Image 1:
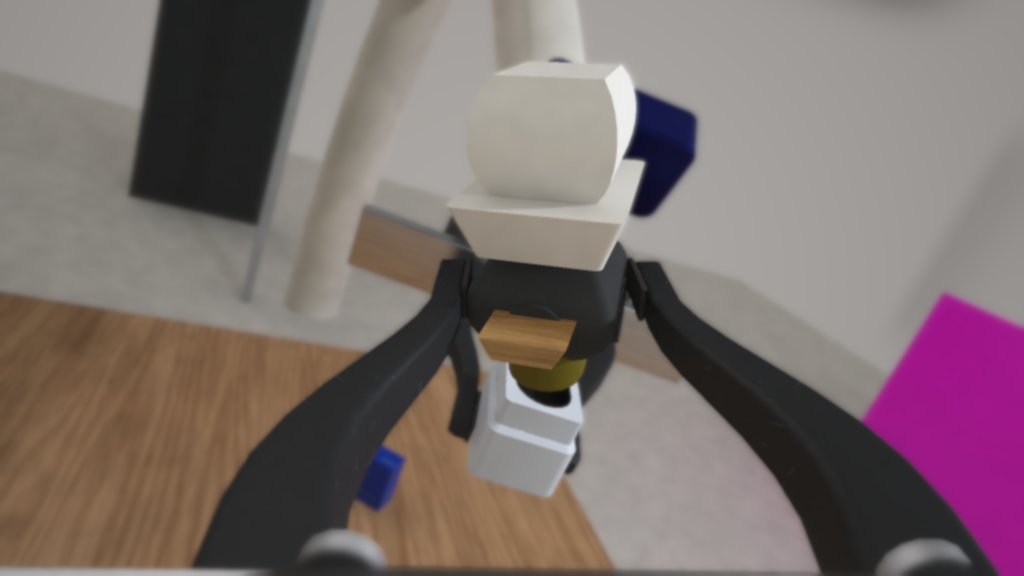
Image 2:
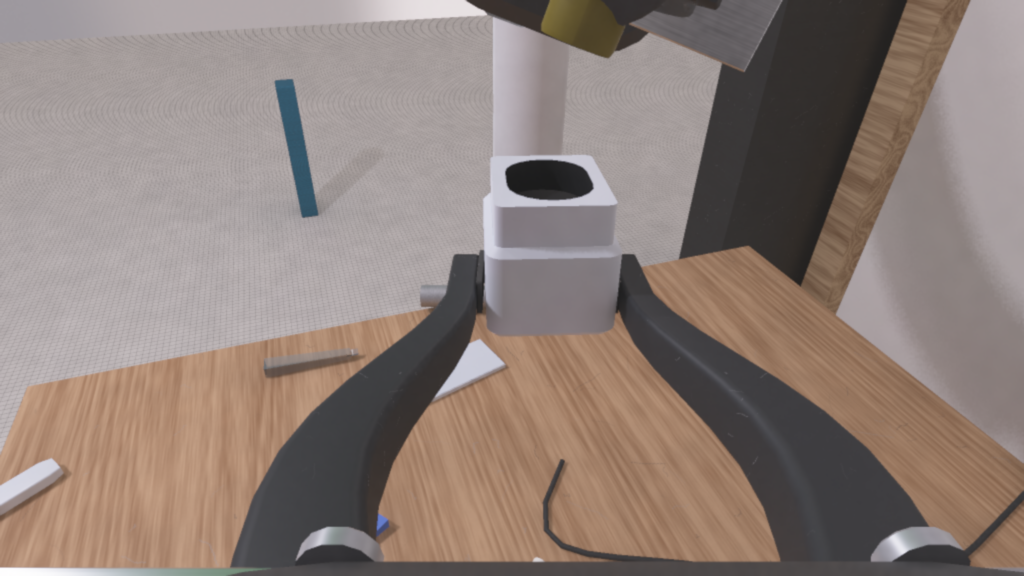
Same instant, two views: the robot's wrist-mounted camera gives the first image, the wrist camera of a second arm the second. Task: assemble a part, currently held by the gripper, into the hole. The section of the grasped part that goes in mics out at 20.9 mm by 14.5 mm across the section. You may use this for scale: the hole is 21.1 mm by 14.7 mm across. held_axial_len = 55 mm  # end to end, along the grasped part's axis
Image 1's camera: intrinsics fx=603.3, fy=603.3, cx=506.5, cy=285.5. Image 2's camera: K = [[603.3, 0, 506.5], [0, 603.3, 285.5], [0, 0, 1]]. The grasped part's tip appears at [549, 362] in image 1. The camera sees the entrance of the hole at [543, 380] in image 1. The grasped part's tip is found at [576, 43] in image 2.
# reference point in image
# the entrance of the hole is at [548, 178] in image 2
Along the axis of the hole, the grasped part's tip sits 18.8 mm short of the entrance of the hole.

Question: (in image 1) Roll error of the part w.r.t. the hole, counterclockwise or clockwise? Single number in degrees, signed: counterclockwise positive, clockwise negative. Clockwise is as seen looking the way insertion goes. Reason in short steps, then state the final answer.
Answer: Across its tip, its midline runs from [515, 357] to [583, 367]
Matched to the hole, that would run from [514, 361] to [583, 362]
So it's rolled about 15° clockwise
Answer: -15
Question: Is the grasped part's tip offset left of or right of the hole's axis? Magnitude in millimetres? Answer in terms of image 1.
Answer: 0.5 mm left
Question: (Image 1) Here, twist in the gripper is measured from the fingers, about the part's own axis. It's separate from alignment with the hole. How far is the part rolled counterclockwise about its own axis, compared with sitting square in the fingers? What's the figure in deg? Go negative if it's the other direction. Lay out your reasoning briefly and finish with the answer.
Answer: Across its tip, its midline runs from [515, 357] to [583, 367]
Square in the fingers, that would run from [514, 361] to [583, 362]
So it's rolled about 15° clockwise
Answer: -15
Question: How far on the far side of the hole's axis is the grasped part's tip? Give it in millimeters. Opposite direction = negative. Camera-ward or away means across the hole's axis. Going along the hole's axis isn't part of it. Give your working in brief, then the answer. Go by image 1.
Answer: Image 1: tip at [549, 362], hole at [543, 380]
Image 2: tip at [576, 43], hole at [548, 178]
Let g be the gap along the axis, d the offset away from image 1's camera, and s the offset to the right in image 1
s ≈ -0.5 mm
In image 1 it looks 3.7 mm out along the axis: 0.86 g + 0.51 d = 3.7
In image 2 it looks 25.6 mm out along the axis: 0.94 g - 0.32 d + 0.05 s = 25.6
Solving: g = 18.9 mm, d = -24.6 mm
Answer: -24.6
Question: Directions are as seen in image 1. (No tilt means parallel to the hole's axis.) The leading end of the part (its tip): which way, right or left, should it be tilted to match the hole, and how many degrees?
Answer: Left, 19°
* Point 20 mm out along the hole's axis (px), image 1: [575, 313]
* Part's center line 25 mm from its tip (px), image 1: [554, 245]
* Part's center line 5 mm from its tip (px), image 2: [587, 16]
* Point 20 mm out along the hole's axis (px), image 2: [552, 56]
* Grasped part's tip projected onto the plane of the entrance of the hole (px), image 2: [571, 139]
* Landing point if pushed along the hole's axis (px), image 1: [515, 432]
